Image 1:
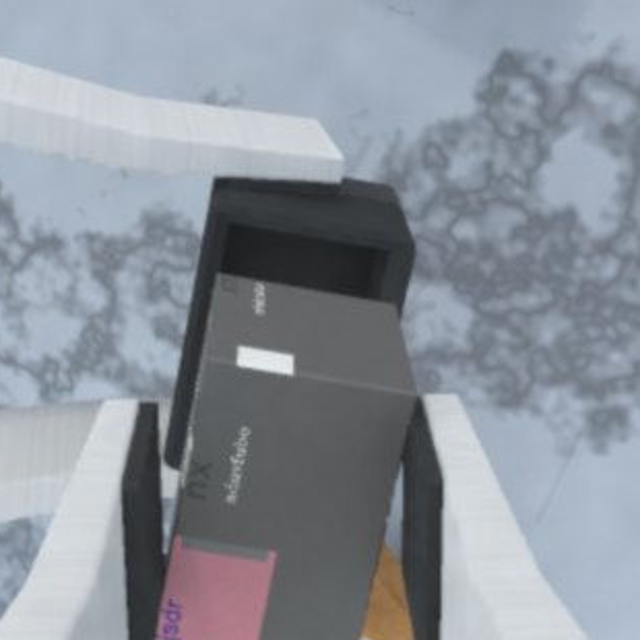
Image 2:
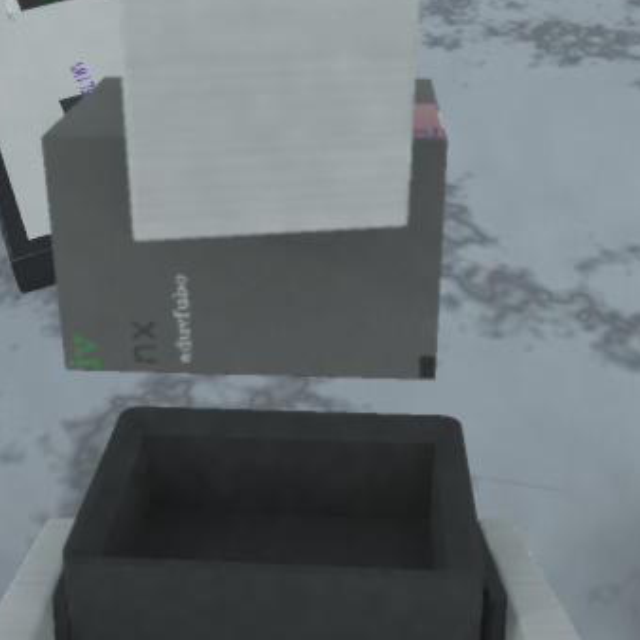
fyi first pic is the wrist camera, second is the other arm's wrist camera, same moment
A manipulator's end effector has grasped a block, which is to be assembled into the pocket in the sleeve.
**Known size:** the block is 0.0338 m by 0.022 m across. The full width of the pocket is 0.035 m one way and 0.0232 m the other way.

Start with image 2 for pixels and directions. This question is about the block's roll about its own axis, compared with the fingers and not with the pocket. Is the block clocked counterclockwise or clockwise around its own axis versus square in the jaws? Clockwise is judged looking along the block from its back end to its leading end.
clockwise

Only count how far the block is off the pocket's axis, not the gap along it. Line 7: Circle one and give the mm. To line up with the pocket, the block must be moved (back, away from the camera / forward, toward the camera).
Back, away from the camera, 1 mm

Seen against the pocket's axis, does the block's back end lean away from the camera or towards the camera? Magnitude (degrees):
0°

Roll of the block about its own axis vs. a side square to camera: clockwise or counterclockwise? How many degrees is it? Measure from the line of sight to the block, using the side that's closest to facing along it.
6° clockwise
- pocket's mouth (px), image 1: (287, 355)
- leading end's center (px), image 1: (280, 413)
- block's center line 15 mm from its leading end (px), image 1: (281, 481)
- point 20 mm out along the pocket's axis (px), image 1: (289, 428)
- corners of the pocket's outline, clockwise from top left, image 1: (228, 226), (391, 255), (342, 477), (186, 451)
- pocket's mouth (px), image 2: (280, 481)
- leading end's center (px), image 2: (259, 322)
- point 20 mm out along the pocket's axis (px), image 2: (278, 316)
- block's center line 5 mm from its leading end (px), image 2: (258, 277)
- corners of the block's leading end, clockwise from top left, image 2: (118, 275), (422, 281), (435, 381), (65, 371)
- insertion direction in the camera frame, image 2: [0.01, 0.93, 0.37]
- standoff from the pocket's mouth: 20 mm
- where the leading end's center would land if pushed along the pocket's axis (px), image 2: (263, 488)
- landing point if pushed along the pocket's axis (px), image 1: (279, 342)

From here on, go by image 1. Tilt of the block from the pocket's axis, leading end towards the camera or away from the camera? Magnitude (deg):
0°
